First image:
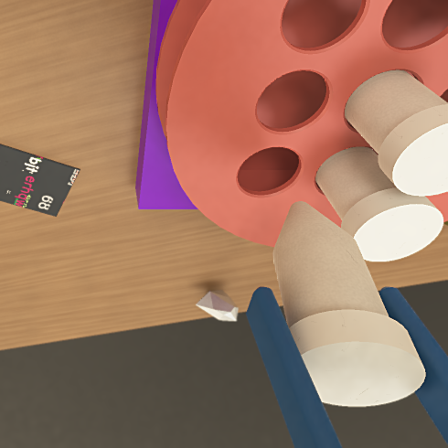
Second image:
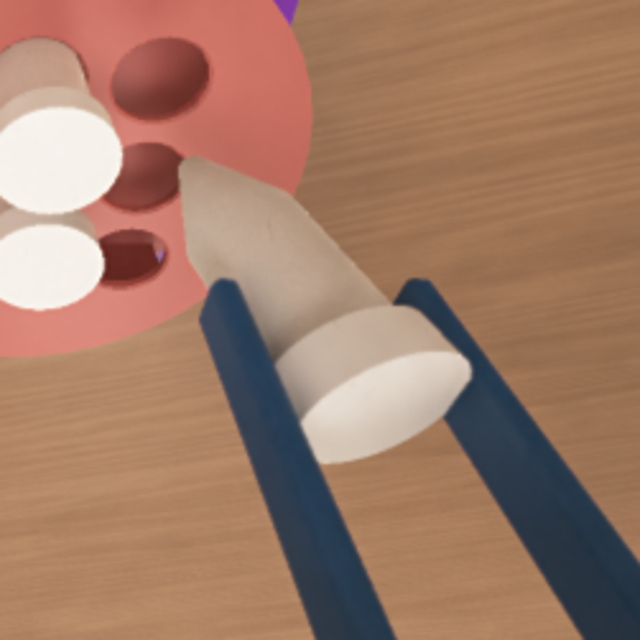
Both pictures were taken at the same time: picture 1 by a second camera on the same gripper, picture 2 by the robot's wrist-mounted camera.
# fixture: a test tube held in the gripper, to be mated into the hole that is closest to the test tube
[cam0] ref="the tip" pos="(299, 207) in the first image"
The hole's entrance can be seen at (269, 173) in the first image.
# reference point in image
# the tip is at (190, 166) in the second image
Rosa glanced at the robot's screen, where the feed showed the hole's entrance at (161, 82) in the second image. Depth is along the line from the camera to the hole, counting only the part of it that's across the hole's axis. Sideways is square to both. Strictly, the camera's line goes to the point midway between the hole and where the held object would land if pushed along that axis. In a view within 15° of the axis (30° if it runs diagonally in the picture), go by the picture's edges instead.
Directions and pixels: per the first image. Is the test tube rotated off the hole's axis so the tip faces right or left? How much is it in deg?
Right, 8°

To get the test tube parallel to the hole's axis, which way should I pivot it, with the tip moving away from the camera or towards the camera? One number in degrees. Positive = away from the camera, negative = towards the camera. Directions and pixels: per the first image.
-7

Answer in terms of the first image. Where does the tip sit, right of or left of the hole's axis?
Right

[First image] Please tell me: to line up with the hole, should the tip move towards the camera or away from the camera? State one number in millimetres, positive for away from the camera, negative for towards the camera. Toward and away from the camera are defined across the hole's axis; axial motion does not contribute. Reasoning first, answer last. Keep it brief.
The first image: tip at (299, 207), hole at (269, 173)
The second image: tip at (190, 166), hole at (161, 82)
Let g be the gap along the axis, d the offset away from the first image's camera, and s the offset to the right in the first image
s ≈ 3.4 mm
In the first image it looks 15.5 mm out along the axis: 0.7 g + 0.71 d - 0.01 s = 15.5
In the second image it looks 20.9 mm out along the axis: 0.58 g - 0.82 d + 0.04 s = 20.9
Solving: g = 27.9 mm, d = -5.6 mm
So: 5.6
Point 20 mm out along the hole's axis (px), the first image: (287, 205)
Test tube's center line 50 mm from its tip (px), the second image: (328, 343)
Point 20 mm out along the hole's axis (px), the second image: (183, 124)
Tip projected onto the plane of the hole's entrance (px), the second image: (158, 103)
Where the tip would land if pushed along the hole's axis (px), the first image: (272, 161)

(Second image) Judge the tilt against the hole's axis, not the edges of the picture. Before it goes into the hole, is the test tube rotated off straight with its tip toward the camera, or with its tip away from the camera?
It's rotated with its tip toward the camera.

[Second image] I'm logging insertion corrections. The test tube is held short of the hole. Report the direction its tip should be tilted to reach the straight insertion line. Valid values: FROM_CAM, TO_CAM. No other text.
FROM_CAM
